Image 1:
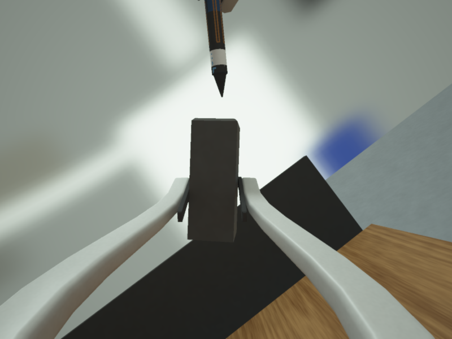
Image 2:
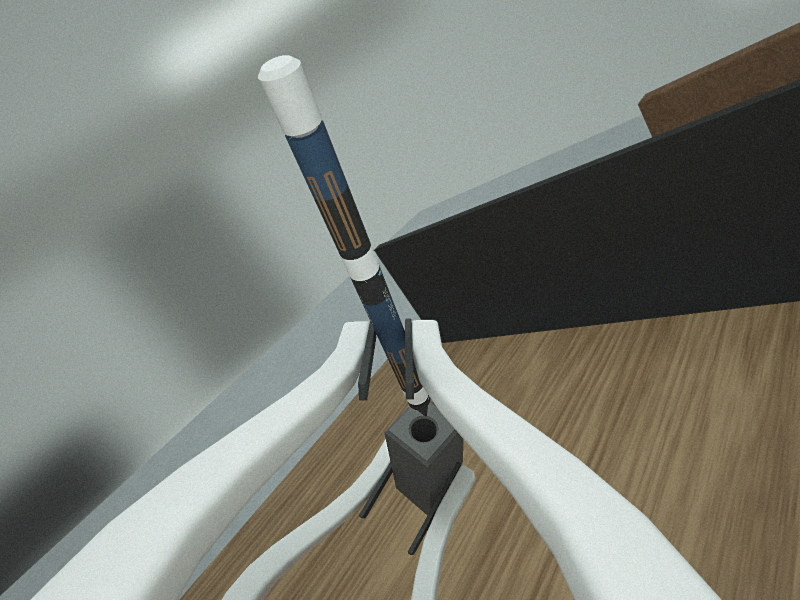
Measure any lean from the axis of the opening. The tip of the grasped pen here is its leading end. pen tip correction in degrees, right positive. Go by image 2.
-10

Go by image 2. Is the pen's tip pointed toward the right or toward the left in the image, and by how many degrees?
Toward the right, 10°

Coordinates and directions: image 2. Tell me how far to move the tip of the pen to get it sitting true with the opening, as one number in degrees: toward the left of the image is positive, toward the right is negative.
10°

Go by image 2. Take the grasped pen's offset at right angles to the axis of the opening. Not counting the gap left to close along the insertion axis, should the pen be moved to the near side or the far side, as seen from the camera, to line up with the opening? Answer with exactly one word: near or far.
far

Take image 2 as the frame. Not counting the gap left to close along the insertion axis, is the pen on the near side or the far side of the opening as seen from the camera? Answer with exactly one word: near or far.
near

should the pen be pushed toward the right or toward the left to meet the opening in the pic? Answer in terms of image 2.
toward the left

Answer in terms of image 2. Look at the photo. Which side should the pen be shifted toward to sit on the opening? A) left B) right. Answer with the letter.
A
